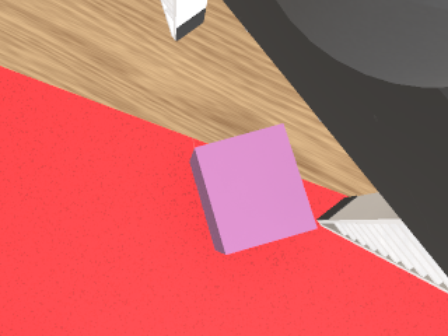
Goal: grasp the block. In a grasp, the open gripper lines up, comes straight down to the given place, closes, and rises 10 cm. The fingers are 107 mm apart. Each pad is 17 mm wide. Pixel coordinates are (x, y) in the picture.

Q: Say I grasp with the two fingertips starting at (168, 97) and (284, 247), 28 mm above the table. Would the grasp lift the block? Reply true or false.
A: true
